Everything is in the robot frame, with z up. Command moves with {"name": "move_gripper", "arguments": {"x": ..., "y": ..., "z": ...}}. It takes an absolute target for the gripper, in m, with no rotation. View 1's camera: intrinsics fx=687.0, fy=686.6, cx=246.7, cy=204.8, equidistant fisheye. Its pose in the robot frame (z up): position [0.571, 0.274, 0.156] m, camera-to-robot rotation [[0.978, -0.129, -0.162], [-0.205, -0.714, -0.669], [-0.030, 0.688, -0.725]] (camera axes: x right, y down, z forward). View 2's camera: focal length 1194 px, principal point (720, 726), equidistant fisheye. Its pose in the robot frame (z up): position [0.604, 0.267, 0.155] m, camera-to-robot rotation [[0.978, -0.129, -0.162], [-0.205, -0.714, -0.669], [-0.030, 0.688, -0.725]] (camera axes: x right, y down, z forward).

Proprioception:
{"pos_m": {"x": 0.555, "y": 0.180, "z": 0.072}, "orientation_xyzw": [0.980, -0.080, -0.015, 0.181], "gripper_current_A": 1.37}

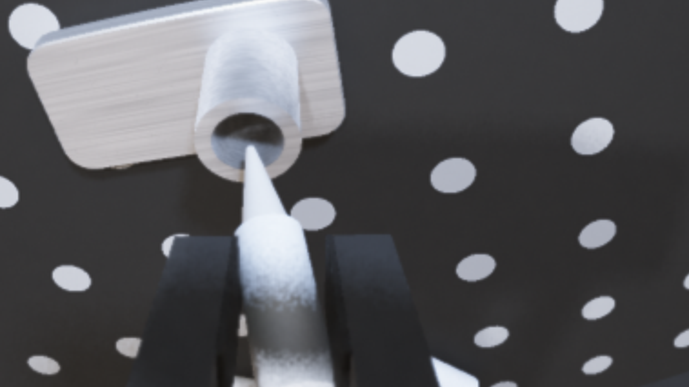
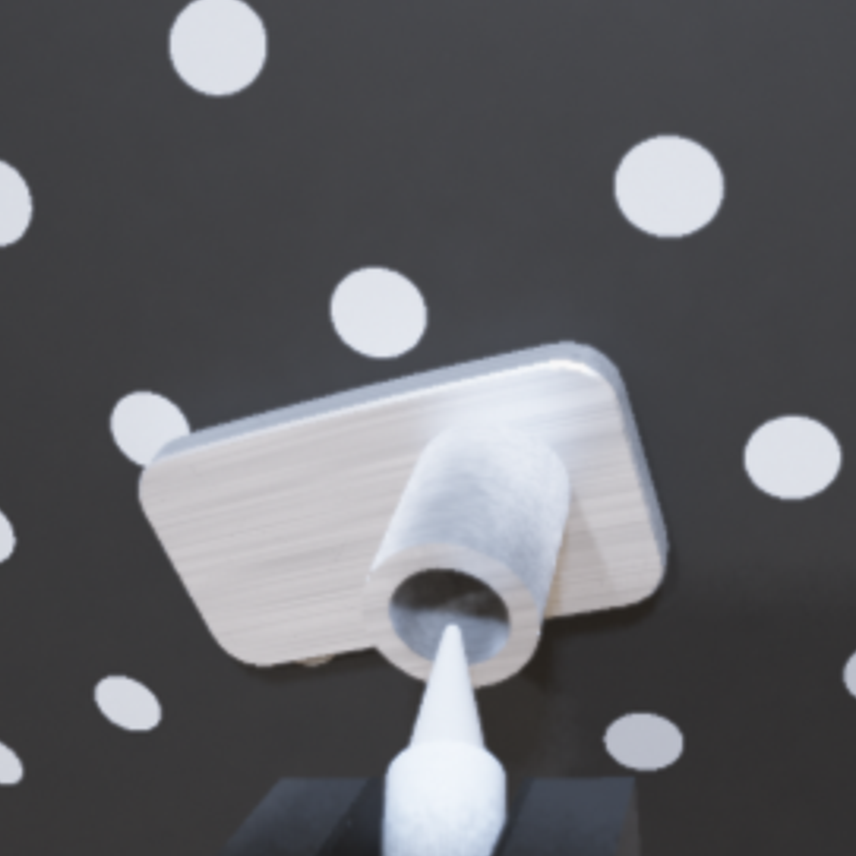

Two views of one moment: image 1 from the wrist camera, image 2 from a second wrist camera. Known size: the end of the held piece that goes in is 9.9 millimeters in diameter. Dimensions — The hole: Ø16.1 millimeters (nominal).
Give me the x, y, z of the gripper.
{"x": 0.555, "y": 0.180, "z": 0.072}
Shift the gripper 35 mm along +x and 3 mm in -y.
{"name": "move_gripper", "arguments": {"x": 0.590, "y": 0.177, "z": 0.072}}
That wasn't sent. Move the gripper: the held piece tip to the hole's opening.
{"name": "move_gripper", "arguments": {"x": 0.554, "y": 0.181, "z": 0.070}}
